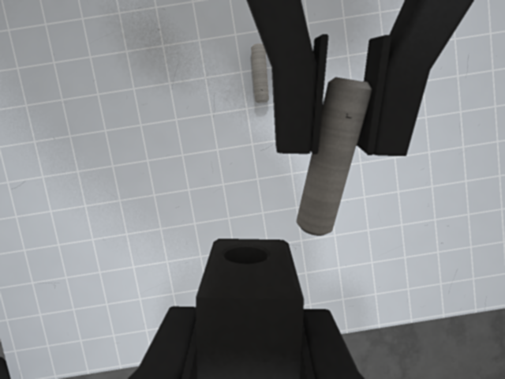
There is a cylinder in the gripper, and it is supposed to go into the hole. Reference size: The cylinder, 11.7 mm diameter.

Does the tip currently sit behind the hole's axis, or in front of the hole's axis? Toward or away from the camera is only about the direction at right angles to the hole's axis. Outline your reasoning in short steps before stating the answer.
Tip at [313, 229], hole at [246, 253]
Gap along the axis ≈ 6.3 mm
Pushed straight in, it lands at [312, 247]
Its miss has a component of 9.0 px away from the viewer
Scale that way ≈ 1.27 px/mm
Offset = 9.0 / 1.27 = 7.1 mm
Answer: Behind
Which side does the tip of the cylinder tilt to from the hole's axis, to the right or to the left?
Left
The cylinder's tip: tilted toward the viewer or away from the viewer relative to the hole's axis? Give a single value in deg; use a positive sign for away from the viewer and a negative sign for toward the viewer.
8
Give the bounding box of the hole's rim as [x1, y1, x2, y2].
[224, 244, 267, 262]
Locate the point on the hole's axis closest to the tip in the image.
[246, 233]
